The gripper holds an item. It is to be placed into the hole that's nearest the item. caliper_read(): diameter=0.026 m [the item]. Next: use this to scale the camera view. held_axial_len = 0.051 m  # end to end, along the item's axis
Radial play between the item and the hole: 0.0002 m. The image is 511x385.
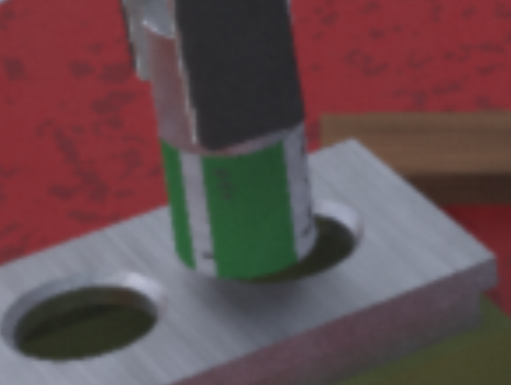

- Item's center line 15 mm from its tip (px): [237, 172]
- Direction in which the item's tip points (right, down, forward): [0.03, 0.85, 0.53]
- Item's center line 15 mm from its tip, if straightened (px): [234, 171]
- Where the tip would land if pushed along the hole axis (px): [249, 262]
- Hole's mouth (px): [283, 240]

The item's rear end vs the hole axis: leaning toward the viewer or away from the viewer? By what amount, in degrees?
Toward, 2°
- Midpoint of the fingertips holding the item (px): [218, 95]
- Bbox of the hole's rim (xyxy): [213, 203, 353, 277]

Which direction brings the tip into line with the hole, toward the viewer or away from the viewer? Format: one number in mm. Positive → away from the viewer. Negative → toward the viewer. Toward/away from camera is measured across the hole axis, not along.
+6.0

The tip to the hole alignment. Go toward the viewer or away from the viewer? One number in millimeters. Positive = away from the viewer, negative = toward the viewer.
+6.0
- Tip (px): [246, 241]
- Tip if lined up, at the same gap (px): [279, 219]
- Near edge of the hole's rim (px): [289, 275]
